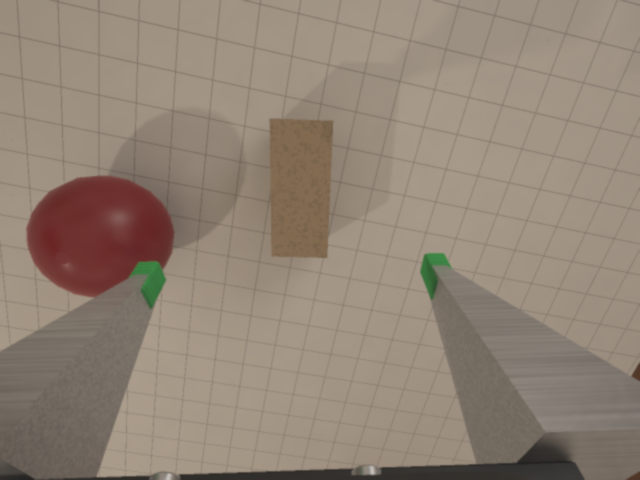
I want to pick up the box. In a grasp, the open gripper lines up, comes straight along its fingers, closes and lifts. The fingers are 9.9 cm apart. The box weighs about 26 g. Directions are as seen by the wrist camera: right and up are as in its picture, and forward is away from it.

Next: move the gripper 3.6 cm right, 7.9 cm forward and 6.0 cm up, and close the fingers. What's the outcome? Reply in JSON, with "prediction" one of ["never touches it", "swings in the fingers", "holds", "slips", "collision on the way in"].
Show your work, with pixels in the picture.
Open fingertips: [282, 162] and [439, 158]
Their height above the table: 1.3 cm
Way in: a finger hits the box at [270, 193].
Answer: {"prediction": "collision on the way in"}

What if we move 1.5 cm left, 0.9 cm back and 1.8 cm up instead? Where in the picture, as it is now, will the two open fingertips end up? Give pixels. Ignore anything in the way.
[109, 222] and [388, 214]

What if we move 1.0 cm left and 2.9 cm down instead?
[136, 347] and [394, 339]
